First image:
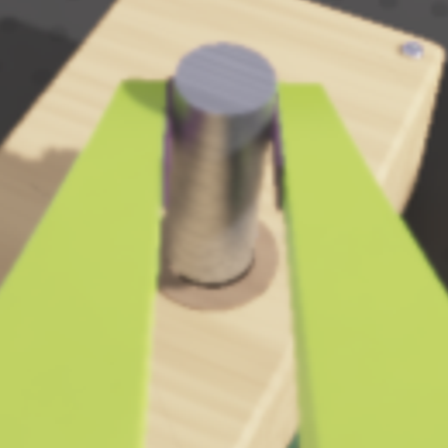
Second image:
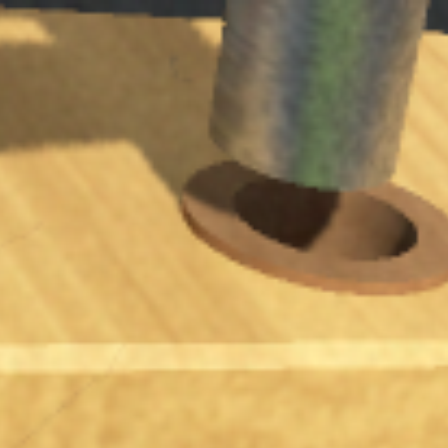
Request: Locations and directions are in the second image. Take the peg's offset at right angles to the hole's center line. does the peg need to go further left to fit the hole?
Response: no
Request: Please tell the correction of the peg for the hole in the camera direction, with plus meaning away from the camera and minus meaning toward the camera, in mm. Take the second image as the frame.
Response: +2.1 mm
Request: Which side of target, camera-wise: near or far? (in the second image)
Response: Near.
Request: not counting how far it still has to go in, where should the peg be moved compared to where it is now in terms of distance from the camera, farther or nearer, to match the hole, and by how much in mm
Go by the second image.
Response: farther, 2.1 mm
